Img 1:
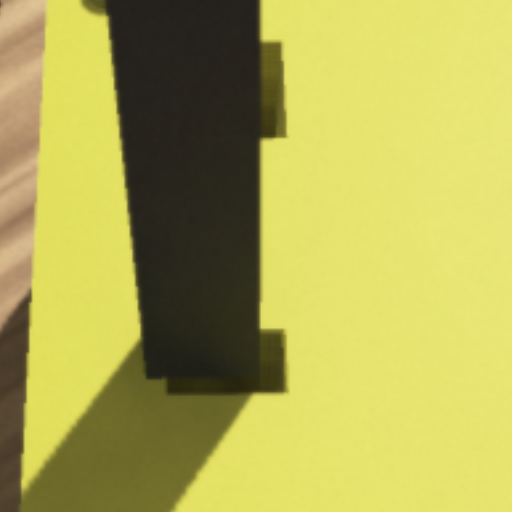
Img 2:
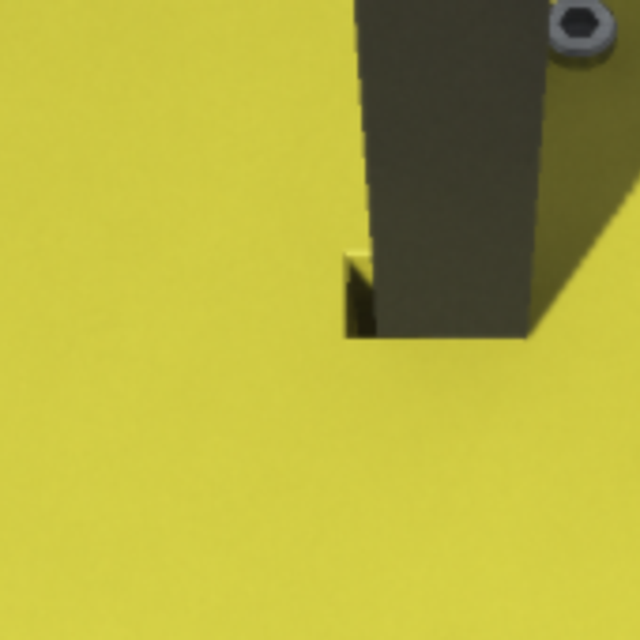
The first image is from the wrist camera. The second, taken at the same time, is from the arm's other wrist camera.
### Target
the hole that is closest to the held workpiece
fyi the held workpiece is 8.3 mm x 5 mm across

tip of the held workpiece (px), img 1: [203, 351]
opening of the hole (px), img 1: [225, 361]
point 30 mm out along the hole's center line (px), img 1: [233, 43]
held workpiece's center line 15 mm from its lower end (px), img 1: [195, 199]
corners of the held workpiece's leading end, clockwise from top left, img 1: [147, 326], [259, 323], [260, 376], [145, 379]
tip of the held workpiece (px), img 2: [452, 297]
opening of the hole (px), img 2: [424, 294]
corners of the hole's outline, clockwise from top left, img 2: [347, 254], [501, 252], [502, 334], [345, 336]
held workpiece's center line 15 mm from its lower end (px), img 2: [452, 132]
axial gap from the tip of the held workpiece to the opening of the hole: 0.5 mm
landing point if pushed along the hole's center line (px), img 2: [453, 303]
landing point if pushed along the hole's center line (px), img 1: [203, 355]
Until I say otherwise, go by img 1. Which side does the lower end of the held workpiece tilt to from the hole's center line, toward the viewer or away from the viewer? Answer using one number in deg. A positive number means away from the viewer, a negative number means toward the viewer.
-4.6
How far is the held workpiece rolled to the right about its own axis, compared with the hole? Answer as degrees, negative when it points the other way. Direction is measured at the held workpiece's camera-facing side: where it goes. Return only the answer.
-0.7
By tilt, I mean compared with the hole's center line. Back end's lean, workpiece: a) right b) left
b
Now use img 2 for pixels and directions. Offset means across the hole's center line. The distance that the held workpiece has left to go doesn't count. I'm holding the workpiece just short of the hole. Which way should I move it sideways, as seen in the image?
Left.
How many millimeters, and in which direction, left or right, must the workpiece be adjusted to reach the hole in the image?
1.6 mm, left
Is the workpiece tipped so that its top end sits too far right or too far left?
right
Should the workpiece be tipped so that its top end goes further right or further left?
left
